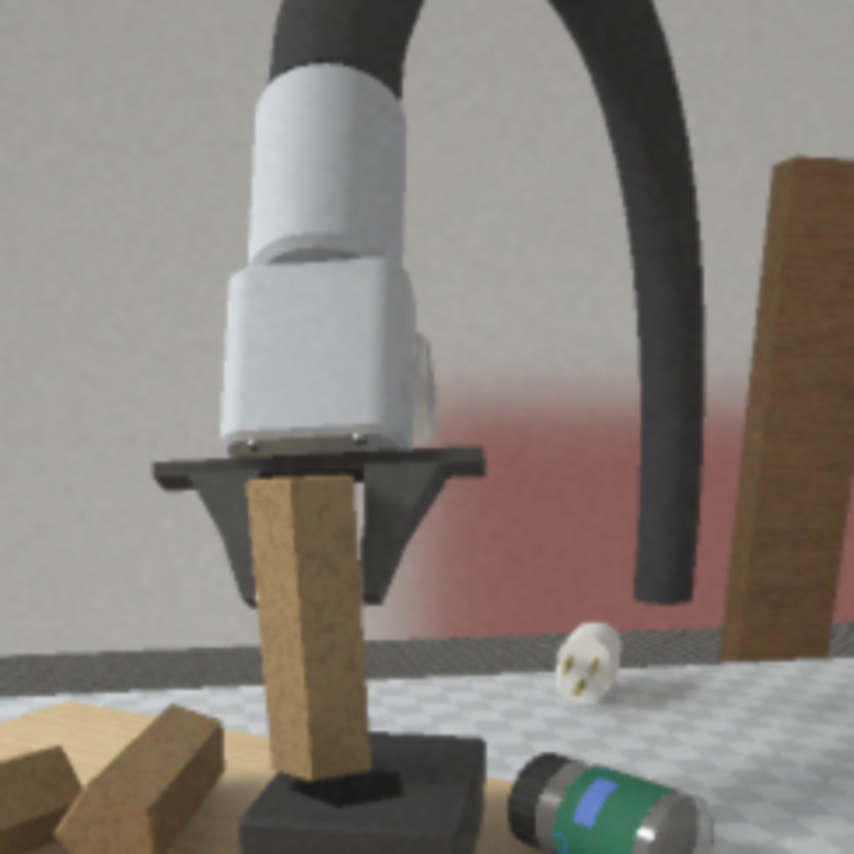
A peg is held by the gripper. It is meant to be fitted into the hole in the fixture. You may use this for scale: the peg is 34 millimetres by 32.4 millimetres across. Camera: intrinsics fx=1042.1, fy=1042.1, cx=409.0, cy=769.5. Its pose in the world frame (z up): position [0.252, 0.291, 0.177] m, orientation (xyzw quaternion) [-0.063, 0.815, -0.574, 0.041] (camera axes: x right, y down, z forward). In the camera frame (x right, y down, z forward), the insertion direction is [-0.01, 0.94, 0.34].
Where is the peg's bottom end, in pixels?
(325, 767)
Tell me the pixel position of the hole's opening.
(351, 784)
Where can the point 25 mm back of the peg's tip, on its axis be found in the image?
(319, 694)
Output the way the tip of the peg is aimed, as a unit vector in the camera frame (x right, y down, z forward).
[0.05, 0.96, 0.29]
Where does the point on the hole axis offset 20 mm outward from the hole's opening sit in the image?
(351, 726)
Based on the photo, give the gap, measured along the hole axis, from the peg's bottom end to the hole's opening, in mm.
3.0
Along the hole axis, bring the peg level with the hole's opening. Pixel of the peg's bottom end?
(325, 775)
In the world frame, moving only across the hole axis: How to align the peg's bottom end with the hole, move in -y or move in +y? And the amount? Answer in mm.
Hard to tell from this view: probably between 3.0 mm +y and 16.0 mm +y. A closer look or another angle would help.
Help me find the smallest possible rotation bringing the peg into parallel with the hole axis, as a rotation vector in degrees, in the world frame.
[-3, -3, 0]
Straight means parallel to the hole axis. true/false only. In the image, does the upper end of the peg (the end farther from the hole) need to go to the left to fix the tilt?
false
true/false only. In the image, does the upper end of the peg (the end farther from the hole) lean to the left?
true
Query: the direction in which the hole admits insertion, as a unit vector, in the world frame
[0.00, 0.00, -1.00]
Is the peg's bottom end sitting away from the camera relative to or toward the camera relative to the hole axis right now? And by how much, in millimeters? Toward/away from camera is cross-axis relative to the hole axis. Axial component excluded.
Hard to tell from this view: probably between 3.0 mm away and 17.0 mm away. A closer look or another angle would help.
